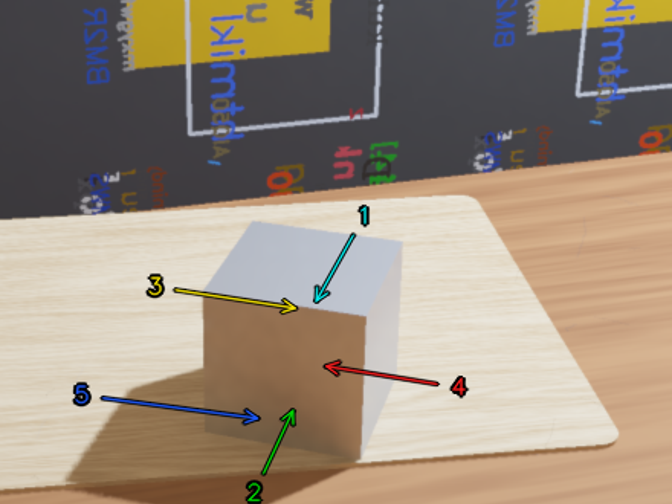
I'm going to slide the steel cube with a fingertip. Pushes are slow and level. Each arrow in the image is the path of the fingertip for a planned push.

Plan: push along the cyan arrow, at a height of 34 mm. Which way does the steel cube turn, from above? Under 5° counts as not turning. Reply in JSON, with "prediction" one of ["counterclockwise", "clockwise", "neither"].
{"prediction": "neither"}
